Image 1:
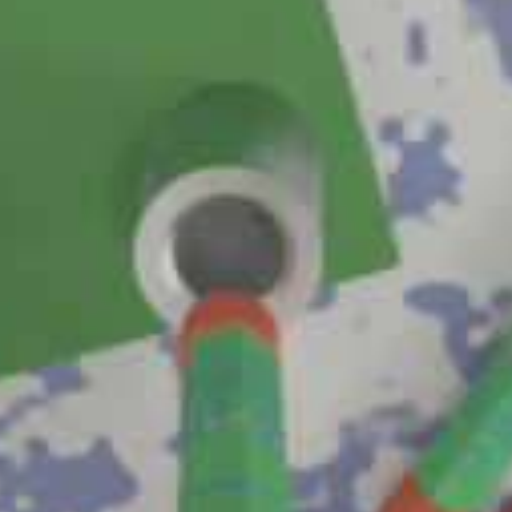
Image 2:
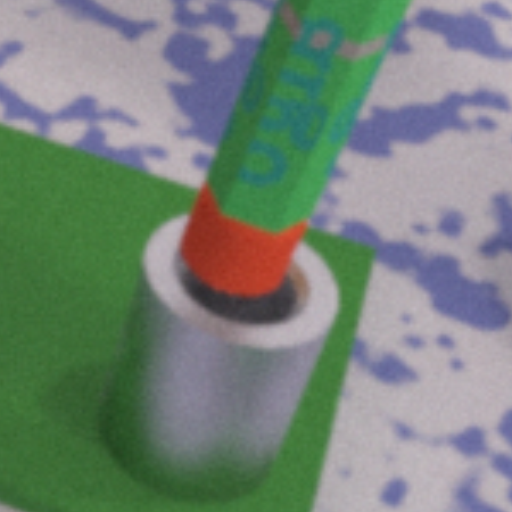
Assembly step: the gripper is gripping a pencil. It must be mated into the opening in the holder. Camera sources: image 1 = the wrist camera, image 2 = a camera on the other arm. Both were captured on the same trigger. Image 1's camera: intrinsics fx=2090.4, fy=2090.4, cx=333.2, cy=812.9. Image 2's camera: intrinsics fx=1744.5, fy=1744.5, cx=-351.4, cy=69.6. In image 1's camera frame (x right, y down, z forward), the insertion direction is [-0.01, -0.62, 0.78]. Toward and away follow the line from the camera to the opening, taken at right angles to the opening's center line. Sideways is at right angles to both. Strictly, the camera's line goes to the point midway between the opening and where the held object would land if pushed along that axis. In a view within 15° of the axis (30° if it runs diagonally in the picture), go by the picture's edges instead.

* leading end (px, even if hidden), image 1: (229, 335)
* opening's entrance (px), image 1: (228, 258)
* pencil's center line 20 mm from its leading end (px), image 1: (231, 412)
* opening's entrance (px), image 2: (240, 276)
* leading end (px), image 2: (228, 264)
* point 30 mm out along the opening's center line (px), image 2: (318, 62)
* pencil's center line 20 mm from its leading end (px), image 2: (291, 118)
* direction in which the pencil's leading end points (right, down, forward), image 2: [-0.11, 0.78, 0.61]
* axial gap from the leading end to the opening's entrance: 6 mm
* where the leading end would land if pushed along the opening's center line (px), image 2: (213, 305)
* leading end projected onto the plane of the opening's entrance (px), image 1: (230, 311)

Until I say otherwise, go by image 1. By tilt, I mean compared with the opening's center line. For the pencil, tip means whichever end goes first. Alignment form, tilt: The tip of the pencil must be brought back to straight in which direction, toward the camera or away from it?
The tip must be brought back 3° toward the camera.

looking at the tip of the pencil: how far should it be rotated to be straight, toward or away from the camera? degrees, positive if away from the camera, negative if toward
-3°

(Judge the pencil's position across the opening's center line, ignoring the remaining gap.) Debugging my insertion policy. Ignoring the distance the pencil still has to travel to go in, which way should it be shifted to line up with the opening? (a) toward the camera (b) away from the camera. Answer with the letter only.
a

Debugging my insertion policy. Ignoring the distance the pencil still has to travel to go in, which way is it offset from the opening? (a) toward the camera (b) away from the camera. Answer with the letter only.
b
